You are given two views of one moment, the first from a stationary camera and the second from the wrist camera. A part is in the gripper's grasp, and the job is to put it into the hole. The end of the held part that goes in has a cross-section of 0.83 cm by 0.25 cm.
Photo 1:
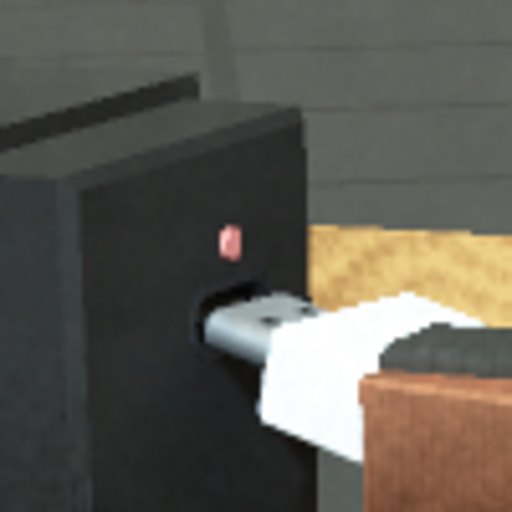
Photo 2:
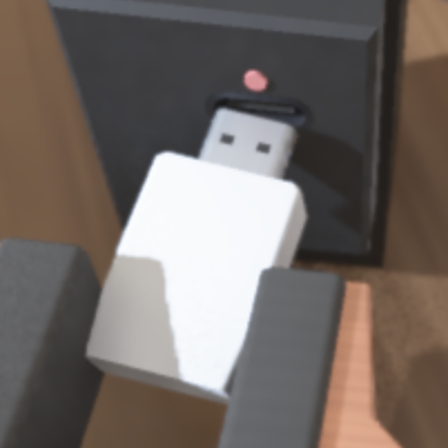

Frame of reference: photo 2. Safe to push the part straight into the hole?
Not yet. Tilt the part's tail end 7° right and 15° to the near side, pivoting on its tip. Then guide it straight in.
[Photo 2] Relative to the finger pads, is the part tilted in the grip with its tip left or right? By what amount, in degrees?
Right, 9°
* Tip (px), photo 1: (244, 318)
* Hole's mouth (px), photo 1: (231, 312)
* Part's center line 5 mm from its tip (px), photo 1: (306, 344)
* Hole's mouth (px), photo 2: (259, 112)
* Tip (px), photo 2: (258, 121)
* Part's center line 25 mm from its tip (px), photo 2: (170, 355)
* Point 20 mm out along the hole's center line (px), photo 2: (221, 277)
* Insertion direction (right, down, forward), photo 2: [0.06, -0.84, 0.55]
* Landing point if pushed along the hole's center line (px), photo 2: (259, 114)
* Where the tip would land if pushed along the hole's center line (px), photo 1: (231, 317)
